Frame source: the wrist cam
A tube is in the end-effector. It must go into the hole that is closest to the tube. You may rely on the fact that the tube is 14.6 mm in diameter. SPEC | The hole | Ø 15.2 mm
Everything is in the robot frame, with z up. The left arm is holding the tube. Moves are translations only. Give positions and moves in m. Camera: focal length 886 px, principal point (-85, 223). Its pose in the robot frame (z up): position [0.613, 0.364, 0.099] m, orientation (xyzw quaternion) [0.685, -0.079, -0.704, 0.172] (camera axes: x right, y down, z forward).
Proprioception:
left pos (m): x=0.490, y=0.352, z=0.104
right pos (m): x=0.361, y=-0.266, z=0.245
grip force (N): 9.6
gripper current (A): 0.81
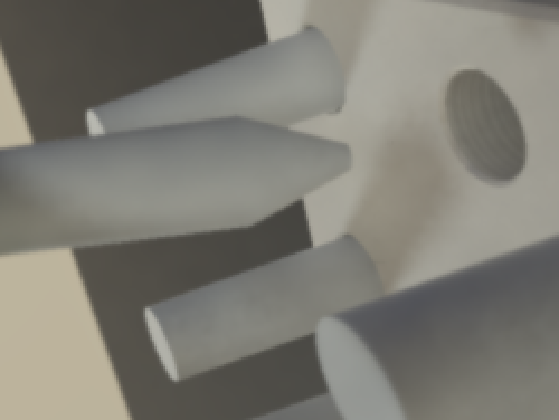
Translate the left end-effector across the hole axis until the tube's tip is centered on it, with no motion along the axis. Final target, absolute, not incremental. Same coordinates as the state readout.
x=0.491, y=0.350, z=0.104
